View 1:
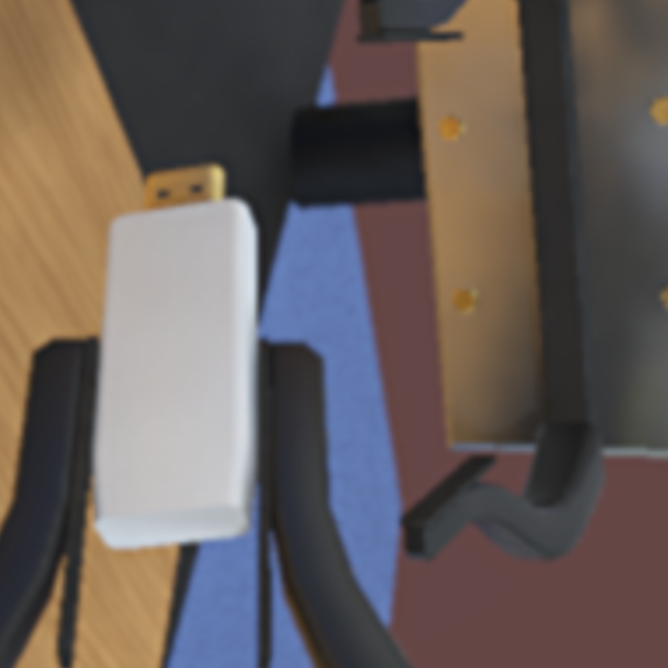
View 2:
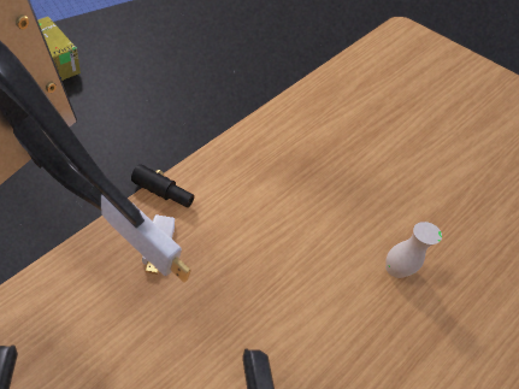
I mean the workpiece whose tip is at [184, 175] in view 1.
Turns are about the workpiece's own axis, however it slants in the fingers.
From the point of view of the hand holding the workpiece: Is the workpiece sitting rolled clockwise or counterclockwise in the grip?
Counterclockwise
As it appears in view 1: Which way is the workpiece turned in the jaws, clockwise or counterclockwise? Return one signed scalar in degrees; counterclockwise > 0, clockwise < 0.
14
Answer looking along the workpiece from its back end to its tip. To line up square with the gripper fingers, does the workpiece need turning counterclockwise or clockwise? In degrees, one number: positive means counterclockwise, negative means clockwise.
-14
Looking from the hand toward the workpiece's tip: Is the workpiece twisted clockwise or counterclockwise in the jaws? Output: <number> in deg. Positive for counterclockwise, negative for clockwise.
14
